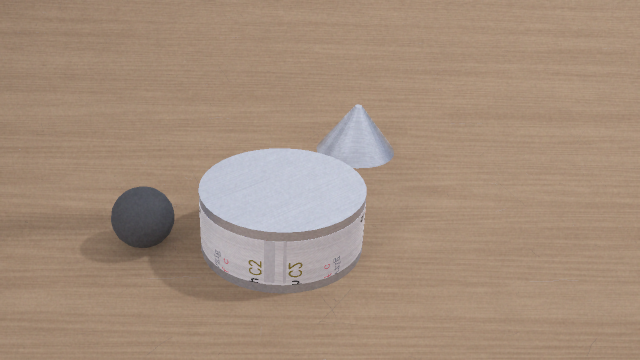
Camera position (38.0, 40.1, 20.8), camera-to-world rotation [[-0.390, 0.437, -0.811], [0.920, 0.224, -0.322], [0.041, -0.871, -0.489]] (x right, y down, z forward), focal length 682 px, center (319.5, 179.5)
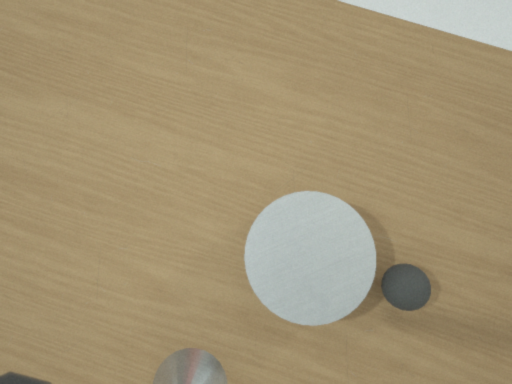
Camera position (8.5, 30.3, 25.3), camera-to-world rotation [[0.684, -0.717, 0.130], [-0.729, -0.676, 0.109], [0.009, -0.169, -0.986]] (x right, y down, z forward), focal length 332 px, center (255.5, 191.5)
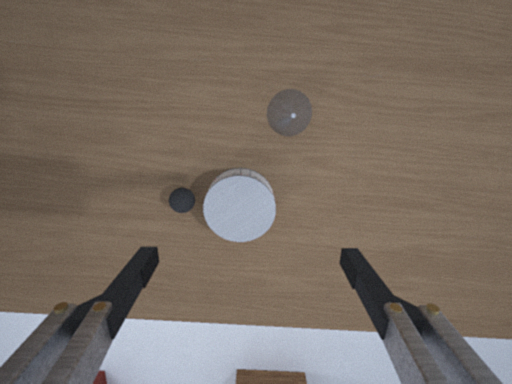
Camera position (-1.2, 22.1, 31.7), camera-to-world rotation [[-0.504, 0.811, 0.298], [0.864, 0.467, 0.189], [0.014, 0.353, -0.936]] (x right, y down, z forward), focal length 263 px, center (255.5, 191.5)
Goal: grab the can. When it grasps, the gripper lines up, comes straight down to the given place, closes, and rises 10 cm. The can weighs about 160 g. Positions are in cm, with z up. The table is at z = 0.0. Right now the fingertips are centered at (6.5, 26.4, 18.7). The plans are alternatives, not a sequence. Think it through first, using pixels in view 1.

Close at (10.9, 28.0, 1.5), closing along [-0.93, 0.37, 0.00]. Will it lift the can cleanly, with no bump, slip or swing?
Open fingertips: (213, 264) and (361, 190)
Their height above the table: 1.5 cm
Way in: clear.
The fingers overlap it by 2.0 cm from their tips.
Width at the pads: 8.4 cm
Once gripped, the pads press on it head-on.
Weight: about 160 g
Center of mass: (282, 215), 0.7 cm horizontally from the middle of where it's gripped
The pads can hold that.
Answer: Yes.

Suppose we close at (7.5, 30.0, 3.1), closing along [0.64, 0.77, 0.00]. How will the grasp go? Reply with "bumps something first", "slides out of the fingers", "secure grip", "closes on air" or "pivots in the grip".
Open fingertips: (310, 137) and (408, 226)
Their height above the table: 3.1 cm
Way in: clear.
The fingers overlap it by 0.4 cm from their tips.
They meet a corner or a slope.
That's too steep for friction to hold.
Answer: slides out of the fingers

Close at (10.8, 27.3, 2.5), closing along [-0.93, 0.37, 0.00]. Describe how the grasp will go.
Open fingertips: (199, 243) and (350, 171)
Their height above the table: 2.5 cm
Way in: clear.
The fingers overlap it by 1.0 cm from their tips.
Width at the pads: 8.4 cm
Once gripped, the pads press on it head-on.
Weight: about 160 g
Center of mass: (282, 215), 0.2 cm horizontally from the middle of where it's gripped
The pads can hold that.
Answer: It's held firmly, and lifts cleanly.

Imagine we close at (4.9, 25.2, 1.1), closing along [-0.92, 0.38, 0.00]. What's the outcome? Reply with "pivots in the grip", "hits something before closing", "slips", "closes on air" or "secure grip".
Open fingertips: (223, 197) and (352, 144)
Their height above the table: 1.1 cm
Way in: a finger hits the can at (222, 161).
Answer: hits something before closing

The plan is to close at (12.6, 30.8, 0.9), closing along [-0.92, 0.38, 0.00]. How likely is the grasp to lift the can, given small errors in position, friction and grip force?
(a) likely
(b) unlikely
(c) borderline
Open fingertips: (246, 312) and (399, 226)
Their height above the table: 0.9 cm
Way in: clear.
The fingers overlap it by 2.6 cm from their tips.
They meet a corner or a slope.
That's too steep for friction to hold.
Answer: b
